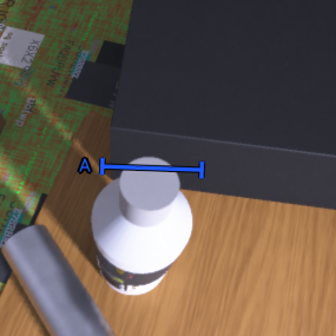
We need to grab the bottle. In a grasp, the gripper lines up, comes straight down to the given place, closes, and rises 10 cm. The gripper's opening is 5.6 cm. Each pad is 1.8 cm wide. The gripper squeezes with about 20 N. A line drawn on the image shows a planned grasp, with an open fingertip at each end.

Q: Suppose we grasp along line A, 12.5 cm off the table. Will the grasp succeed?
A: No.
